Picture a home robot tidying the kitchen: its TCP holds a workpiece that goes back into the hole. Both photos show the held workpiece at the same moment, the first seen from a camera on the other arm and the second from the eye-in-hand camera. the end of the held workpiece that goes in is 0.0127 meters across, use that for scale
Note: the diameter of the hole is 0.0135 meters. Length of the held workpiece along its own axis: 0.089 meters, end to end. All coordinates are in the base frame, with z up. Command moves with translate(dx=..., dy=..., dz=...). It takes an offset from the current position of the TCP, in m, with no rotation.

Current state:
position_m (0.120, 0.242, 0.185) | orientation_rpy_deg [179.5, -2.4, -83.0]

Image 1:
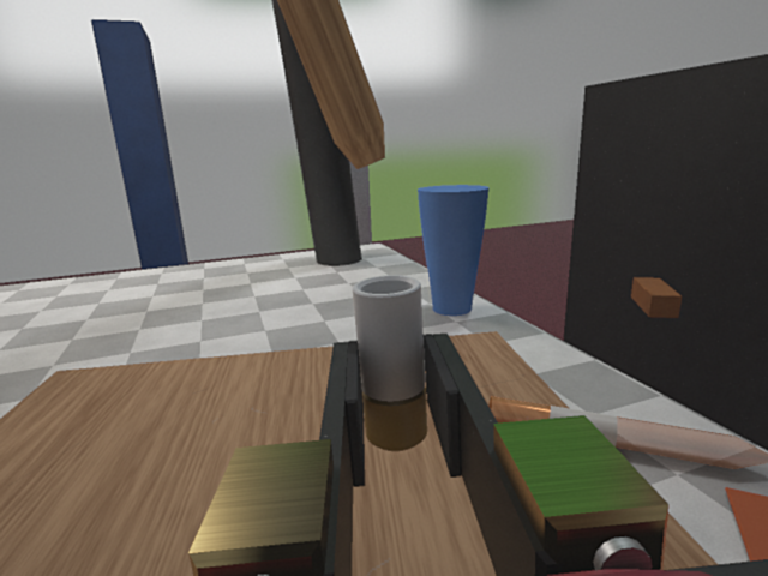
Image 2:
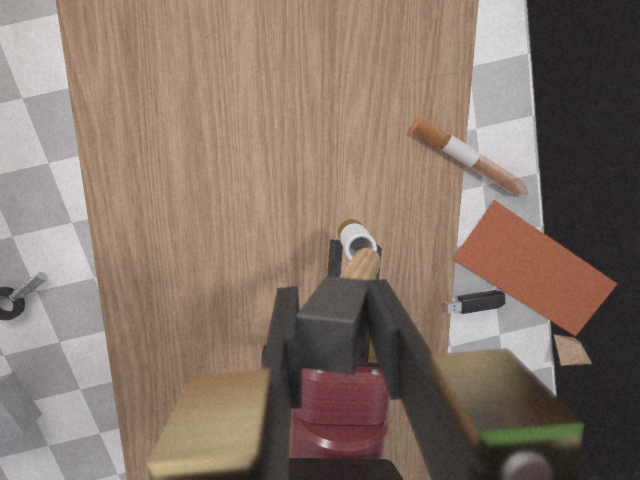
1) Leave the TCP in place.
translate(dx=0.000, dy=0.000, dz=0.000)
